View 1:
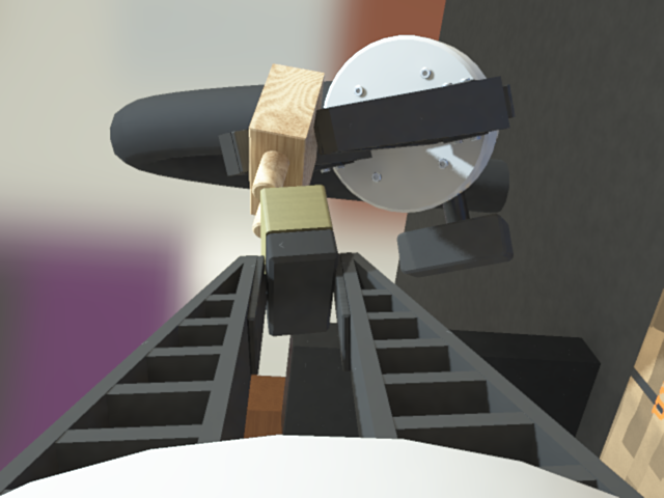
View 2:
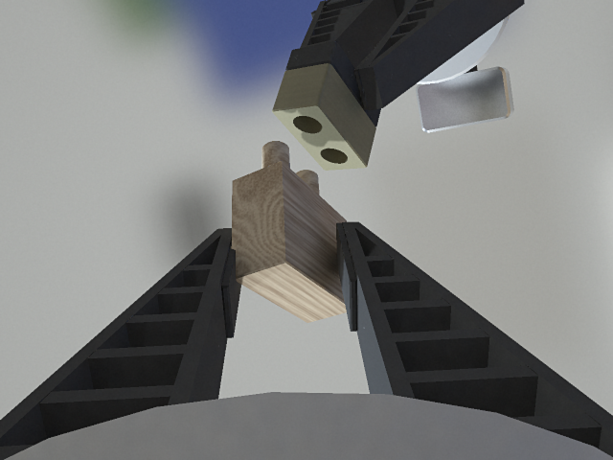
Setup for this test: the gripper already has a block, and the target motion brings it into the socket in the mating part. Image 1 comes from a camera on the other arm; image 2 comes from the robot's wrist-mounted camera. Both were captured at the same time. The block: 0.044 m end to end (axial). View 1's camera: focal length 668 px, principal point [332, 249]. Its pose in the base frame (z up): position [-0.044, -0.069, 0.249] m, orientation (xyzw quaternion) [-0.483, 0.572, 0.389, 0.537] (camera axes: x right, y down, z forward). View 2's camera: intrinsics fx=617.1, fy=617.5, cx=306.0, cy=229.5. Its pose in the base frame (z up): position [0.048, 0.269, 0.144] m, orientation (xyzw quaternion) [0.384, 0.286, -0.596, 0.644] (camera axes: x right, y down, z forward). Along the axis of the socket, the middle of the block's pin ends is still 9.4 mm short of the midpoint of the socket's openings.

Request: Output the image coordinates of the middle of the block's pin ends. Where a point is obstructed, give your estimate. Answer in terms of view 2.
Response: [290, 162]
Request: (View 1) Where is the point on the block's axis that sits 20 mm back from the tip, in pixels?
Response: [280, 165]
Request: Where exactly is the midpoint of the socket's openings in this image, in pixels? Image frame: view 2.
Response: [321, 140]
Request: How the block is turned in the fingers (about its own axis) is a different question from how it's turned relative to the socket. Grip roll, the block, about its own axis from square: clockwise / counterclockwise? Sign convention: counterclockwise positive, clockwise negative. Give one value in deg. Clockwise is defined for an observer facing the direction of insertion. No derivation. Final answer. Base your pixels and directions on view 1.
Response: +30
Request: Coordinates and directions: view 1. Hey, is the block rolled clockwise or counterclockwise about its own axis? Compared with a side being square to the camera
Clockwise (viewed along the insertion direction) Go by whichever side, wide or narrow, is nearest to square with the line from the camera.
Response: clockwise
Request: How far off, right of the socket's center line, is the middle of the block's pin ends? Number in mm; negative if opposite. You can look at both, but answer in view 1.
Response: -7
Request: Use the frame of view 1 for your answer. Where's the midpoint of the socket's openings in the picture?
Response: [290, 229]
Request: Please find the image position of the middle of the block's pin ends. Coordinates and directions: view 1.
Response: [265, 214]
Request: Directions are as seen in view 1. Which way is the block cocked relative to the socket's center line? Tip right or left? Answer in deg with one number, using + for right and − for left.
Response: -19
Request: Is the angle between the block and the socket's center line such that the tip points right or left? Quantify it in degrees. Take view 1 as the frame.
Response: 19° left
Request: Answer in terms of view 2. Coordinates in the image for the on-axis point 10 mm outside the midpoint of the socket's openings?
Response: [313, 168]
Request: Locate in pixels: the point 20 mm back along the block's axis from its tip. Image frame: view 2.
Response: [293, 219]
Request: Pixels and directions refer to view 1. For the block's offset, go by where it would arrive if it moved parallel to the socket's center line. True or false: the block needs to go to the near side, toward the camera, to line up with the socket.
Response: True
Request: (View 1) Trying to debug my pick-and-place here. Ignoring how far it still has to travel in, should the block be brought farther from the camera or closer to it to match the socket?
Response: Closer
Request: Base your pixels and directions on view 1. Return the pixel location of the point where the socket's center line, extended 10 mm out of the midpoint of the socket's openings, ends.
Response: [286, 203]
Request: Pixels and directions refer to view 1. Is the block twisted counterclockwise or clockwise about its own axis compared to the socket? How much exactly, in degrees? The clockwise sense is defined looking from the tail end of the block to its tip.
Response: 1° counterclockwise
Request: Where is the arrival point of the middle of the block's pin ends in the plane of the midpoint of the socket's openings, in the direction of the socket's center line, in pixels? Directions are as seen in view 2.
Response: [298, 136]
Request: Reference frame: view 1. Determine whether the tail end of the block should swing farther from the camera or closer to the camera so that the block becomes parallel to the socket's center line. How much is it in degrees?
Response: 0°
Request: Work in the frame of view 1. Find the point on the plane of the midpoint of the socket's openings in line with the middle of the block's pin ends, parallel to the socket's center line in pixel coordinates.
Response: [268, 239]
